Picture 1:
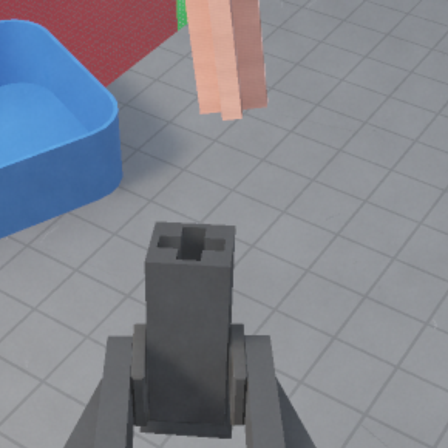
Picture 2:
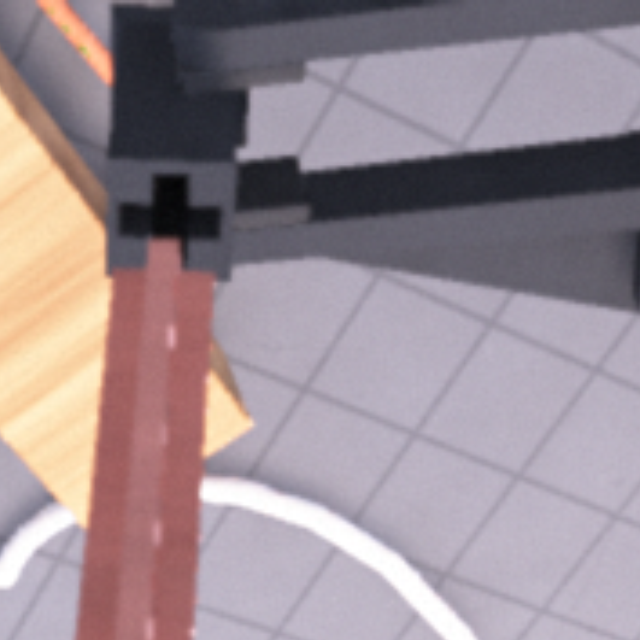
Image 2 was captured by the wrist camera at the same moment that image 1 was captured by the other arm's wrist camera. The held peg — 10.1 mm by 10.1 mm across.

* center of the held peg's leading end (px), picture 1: (234, 107)
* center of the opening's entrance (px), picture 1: (191, 243)
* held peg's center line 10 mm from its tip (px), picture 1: (226, 39)
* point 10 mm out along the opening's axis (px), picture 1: (192, 188)
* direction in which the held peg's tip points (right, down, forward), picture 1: [0.14, 0.80, 0.58]
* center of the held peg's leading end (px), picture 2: (163, 282)
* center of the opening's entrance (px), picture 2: (169, 221)
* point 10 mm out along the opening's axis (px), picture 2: (166, 268)
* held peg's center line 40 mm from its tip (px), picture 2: (139, 576)
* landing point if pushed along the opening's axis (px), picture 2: (171, 167)
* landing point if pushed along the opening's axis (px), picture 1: (228, 245)

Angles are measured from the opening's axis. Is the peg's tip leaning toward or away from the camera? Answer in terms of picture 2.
It's leaning toward the camera.

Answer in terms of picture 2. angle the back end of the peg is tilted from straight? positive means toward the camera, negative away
-8°

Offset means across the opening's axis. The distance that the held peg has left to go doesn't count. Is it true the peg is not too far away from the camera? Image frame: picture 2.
Yes

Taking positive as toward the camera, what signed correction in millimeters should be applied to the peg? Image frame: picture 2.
-6 mm

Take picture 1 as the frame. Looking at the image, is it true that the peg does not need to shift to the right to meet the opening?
Yes
